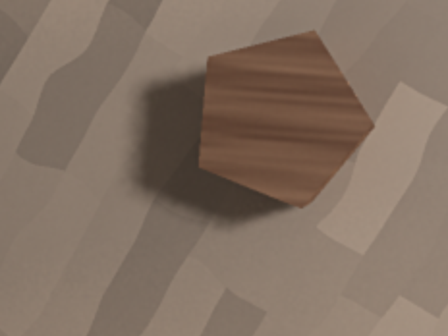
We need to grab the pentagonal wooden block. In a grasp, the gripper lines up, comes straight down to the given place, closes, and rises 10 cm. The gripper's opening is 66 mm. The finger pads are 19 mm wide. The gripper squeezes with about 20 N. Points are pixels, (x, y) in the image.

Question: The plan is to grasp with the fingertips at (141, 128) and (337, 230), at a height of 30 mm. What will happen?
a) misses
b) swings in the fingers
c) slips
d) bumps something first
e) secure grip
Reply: a
